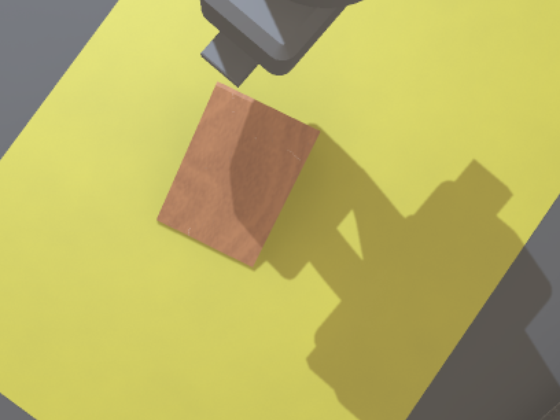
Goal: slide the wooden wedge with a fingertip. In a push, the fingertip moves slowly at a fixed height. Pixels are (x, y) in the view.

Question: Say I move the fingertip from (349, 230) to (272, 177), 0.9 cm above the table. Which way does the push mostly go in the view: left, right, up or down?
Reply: left

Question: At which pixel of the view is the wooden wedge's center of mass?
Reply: (244, 159)

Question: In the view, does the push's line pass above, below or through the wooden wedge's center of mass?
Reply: Through it

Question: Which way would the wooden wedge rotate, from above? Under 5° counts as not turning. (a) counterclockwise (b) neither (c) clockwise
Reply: b
